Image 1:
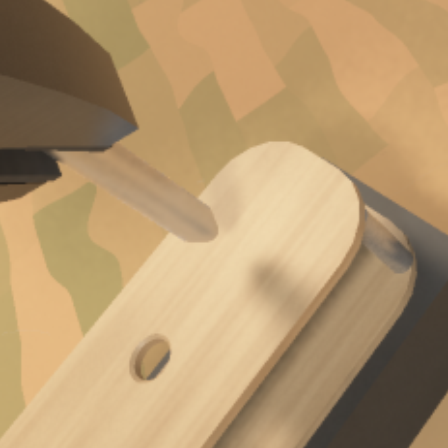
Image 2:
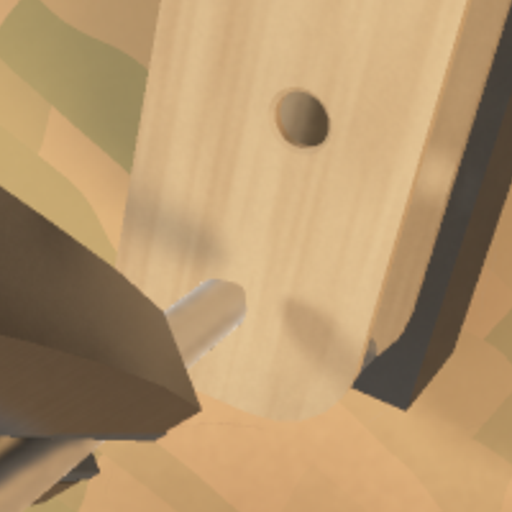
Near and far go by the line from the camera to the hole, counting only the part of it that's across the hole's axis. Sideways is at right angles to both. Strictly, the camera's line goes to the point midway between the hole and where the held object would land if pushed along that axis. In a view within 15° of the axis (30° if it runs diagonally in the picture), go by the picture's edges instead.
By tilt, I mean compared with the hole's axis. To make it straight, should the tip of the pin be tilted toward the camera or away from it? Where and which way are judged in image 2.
The tip should be tilted 3° toward the camera.
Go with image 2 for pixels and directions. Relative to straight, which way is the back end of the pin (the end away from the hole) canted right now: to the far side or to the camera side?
Camera side
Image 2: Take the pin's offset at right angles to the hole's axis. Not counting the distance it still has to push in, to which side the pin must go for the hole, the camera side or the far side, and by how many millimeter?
To the camera side, 19 mm.
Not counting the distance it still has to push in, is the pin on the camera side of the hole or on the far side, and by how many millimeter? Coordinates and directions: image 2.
On the far side, 19 mm.
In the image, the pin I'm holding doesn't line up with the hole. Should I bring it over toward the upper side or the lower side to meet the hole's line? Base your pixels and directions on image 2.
upper
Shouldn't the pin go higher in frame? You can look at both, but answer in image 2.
Yes
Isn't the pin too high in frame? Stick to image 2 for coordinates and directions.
No
